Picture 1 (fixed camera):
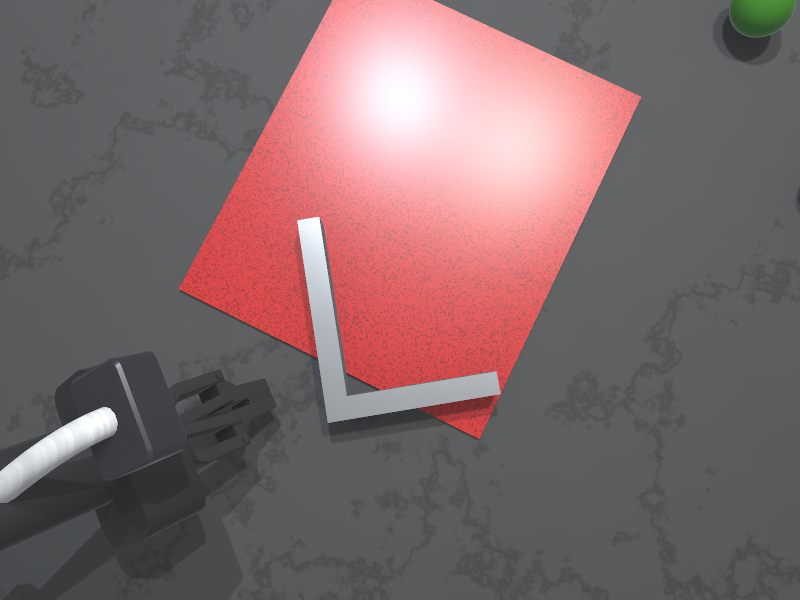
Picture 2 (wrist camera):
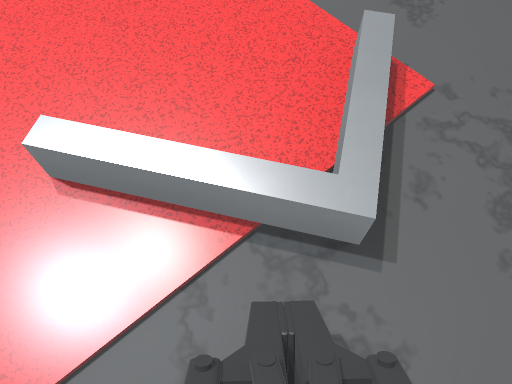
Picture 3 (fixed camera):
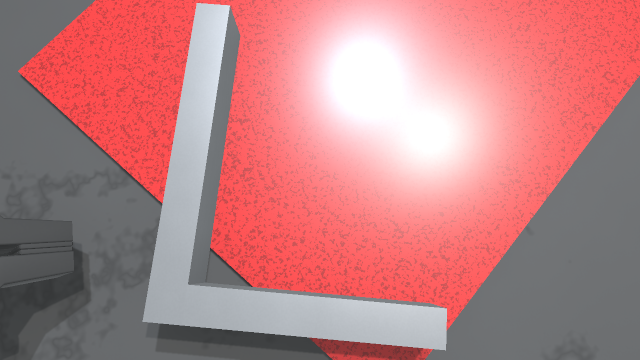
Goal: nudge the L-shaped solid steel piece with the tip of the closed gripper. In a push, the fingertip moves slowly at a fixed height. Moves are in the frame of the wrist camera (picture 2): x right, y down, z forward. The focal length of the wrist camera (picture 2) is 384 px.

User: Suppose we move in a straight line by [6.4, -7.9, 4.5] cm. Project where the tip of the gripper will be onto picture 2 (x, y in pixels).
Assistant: [417, 121]

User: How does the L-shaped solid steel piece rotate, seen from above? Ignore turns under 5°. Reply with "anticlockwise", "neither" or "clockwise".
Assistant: anticlockwise

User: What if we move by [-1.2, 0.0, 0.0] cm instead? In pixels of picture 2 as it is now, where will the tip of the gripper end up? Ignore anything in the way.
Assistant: [247, 332]

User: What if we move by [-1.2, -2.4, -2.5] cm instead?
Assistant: [243, 277]

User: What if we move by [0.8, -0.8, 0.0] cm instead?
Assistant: [307, 309]

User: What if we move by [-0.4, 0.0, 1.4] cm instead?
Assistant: [269, 319]

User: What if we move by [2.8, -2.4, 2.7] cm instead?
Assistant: [346, 248]
